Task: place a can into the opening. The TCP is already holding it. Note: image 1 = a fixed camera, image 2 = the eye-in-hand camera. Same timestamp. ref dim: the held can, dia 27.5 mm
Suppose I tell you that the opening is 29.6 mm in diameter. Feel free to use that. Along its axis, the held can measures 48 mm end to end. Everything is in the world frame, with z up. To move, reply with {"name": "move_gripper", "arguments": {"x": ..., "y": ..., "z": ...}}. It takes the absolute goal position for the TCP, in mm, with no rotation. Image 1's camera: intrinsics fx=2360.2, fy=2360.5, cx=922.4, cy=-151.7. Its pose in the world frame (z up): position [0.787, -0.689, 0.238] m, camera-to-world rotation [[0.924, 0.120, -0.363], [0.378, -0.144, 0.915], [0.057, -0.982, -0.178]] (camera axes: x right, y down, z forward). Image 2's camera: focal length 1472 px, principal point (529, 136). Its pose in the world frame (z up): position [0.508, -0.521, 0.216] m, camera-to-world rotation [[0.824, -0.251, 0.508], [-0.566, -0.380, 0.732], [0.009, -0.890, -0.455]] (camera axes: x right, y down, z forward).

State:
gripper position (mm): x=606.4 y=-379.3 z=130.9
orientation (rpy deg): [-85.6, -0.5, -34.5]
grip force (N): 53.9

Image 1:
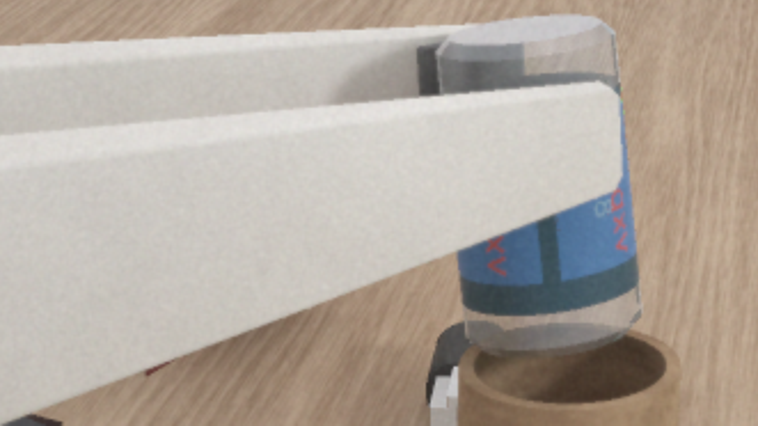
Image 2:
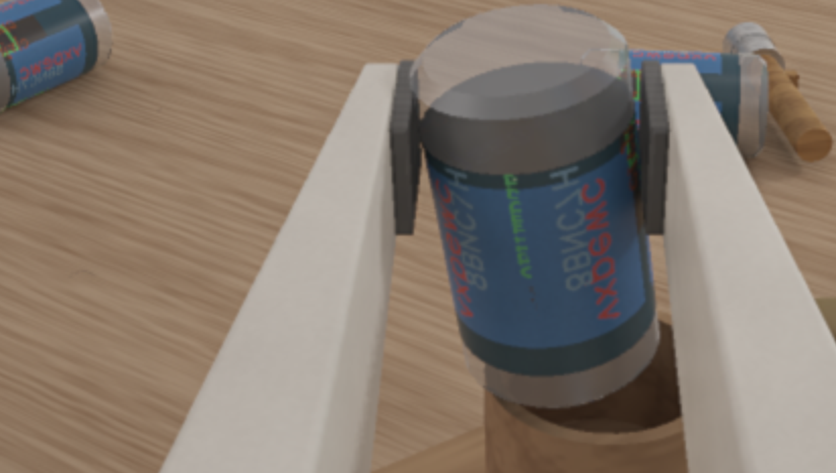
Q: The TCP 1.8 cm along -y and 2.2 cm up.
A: {"name": "move_gripper", "arguments": {"x": 606.4, "y": -397.3, "z": 152.9}}
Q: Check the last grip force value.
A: 53.9 N
